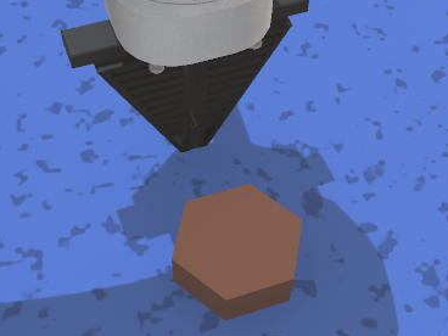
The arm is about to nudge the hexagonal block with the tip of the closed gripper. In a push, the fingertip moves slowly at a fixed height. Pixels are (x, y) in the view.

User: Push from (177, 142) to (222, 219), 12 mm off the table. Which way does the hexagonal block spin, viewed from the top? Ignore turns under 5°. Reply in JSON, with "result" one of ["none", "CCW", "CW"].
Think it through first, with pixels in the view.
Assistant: In the view, it goes mostly down.
The center of mass is at (237, 250). Projected to the push's height, it's at (237, 245).
The push's line passes through the center of mass.
Pushing down, through the center of mass, slides it with almost no turn.
Answer: {"result": "none"}
